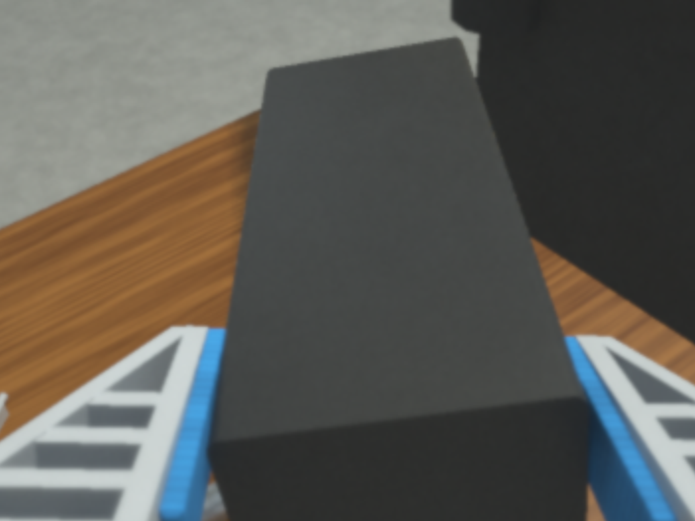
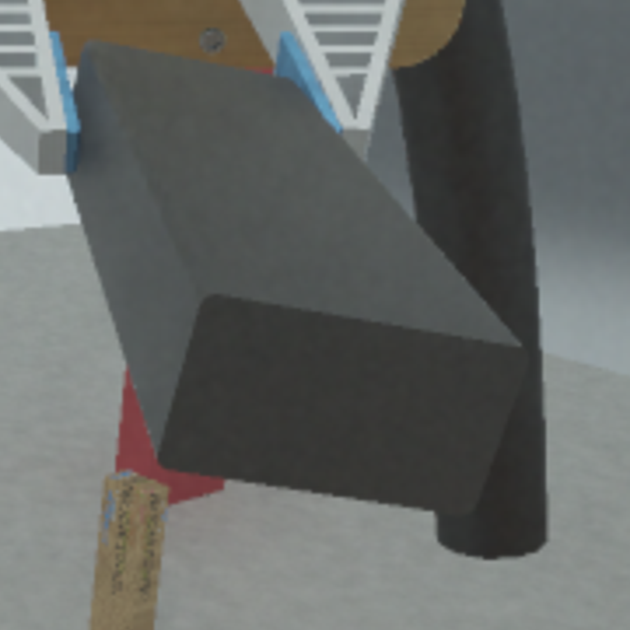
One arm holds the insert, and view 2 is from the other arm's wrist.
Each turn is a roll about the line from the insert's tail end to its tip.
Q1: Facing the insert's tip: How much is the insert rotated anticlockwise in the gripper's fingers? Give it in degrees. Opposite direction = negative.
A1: -11
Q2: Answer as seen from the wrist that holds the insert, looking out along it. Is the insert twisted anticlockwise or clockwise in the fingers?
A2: Anticlockwise
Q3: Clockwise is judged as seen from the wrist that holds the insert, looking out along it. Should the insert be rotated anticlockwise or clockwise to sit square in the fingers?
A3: Clockwise
